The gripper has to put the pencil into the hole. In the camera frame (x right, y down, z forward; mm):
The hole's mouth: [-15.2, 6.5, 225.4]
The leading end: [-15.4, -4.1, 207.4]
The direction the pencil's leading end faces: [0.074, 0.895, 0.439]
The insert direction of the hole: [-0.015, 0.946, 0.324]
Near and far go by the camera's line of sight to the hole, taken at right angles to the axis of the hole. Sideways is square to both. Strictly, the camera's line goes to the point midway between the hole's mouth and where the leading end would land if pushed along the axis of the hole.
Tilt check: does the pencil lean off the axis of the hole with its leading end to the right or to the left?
Right
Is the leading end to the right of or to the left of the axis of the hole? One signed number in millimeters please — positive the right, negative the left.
-1.4
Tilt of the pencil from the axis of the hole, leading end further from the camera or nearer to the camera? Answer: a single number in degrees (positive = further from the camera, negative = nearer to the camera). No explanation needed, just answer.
7
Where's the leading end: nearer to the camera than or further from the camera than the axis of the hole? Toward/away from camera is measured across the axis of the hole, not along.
Nearer
